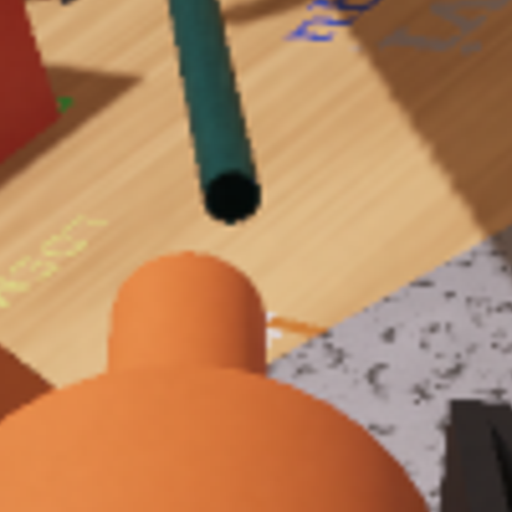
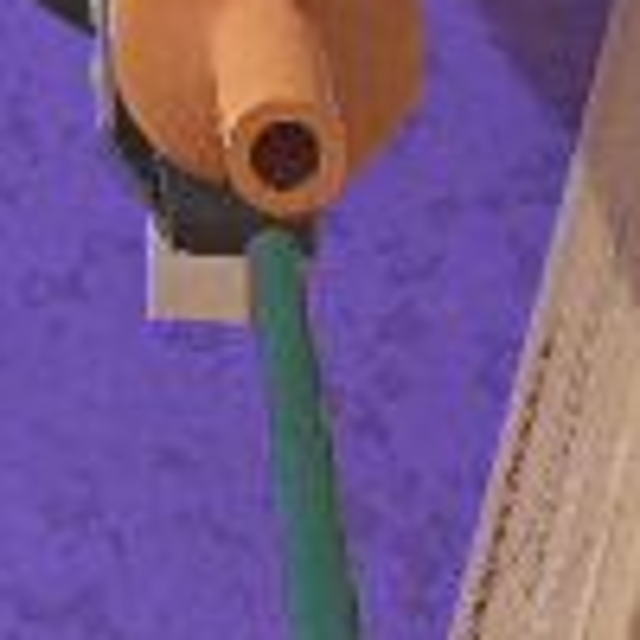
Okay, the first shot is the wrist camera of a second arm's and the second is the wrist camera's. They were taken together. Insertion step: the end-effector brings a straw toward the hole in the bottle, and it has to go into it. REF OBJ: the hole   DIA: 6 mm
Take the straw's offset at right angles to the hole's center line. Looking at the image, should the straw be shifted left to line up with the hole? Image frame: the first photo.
Yes
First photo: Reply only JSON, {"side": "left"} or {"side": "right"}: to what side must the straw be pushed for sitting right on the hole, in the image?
{"side": "left"}
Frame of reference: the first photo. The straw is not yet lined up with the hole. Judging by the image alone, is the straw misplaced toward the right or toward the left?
Toward the right
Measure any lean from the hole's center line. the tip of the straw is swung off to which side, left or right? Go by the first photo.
right
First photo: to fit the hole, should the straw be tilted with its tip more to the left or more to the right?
left
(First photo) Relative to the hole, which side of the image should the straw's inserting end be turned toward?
Left
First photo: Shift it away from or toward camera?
Away
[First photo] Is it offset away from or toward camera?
Toward
